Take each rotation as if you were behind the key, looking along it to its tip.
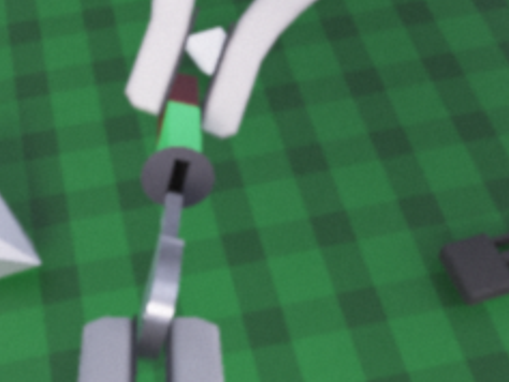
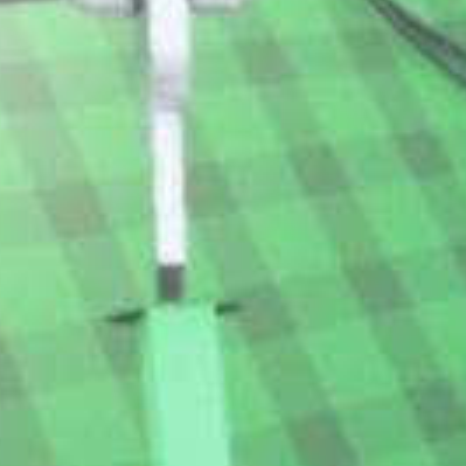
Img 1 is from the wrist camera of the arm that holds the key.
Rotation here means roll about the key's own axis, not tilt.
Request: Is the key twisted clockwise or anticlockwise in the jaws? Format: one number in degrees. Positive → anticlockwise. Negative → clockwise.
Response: -10.7
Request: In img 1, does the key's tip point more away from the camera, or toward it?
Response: away
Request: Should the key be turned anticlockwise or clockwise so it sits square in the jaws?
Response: anticlockwise
